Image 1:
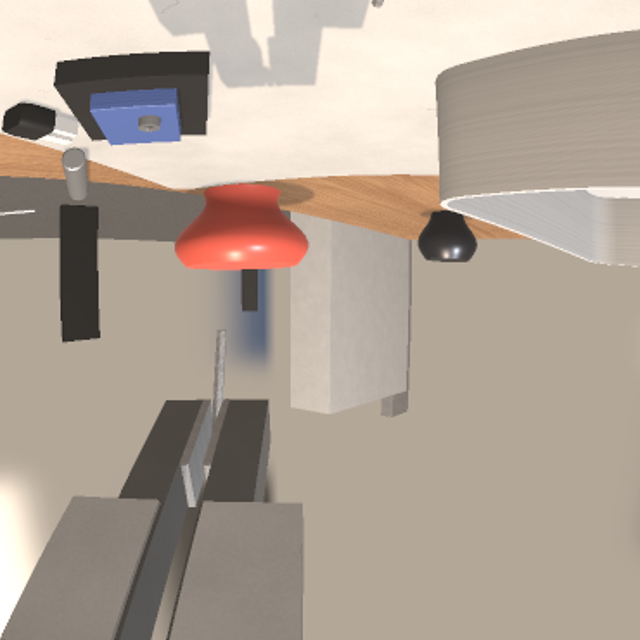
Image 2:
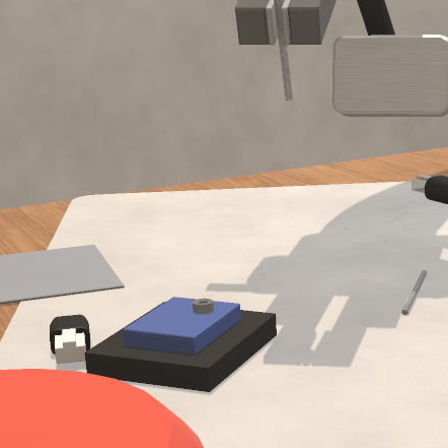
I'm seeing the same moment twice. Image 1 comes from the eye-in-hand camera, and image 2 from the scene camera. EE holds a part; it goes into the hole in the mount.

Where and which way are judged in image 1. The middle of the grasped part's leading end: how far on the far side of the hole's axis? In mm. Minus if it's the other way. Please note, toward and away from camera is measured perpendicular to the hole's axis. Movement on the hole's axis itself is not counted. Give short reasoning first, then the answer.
Image 1: tip at (222, 330), hole at (149, 128)
Image 2: tip at (289, 99), hole at (202, 301)
Let g be the gap along the axis, d the offset away from image 1's camera, and s the offset to the right in image 1
s ≈ 24.7 mm
In image 1 it looks 58.2 mm out along the axis: 0.94 g + 0.35 d - 0.02 s = 58.2
In image 2 it looks 77.2 mm out along the axis: 0.95 g - 0.27 d - 0.16 s = 77.2
Solving: g = 75.5 mm, d = -35.0 mm
Answer: -35.0

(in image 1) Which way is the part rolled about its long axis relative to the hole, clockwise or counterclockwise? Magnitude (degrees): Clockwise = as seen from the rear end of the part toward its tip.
Can't tell exactly from this view: probably between 31° clockwise and 21° counterclockwise. I'd look again from closer, or from another side.

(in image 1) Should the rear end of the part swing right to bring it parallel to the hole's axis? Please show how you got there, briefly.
Tip at (222, 330)
20 mm back along its center line: (218, 396)
If it were straight, that would be at (223, 396)
The difference has a component of 5.7 px left
At about 3.28 px/mm, that's 5.7 / 3.28 = 1.7 mm
Its rear end leans asin(1.7 / 20) = 5° that way, so its tip points right
Answer: Yes
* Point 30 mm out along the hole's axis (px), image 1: (146, 203)
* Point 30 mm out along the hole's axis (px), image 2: (198, 228)
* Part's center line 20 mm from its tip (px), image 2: (283, 48)
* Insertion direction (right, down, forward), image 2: [0.02, 0.94, 0.35]
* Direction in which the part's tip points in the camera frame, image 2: [0.11, 0.94, 0.32]
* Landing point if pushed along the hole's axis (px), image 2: (295, 283)
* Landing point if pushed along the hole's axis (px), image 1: (224, 90)
